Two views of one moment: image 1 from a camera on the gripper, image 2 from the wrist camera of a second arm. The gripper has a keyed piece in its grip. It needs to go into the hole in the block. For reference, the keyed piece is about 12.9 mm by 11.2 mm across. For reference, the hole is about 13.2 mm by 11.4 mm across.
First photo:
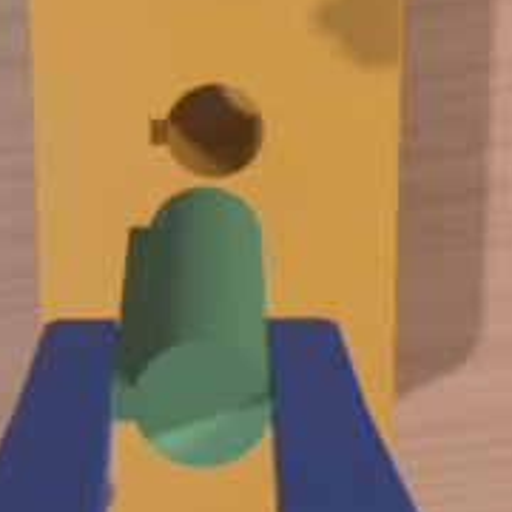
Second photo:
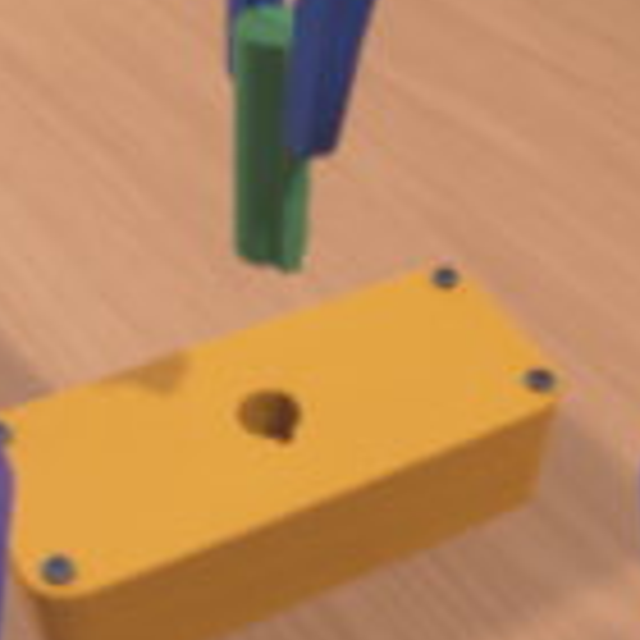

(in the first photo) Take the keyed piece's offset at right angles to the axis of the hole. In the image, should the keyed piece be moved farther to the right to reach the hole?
Yes
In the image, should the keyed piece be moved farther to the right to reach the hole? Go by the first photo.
Yes
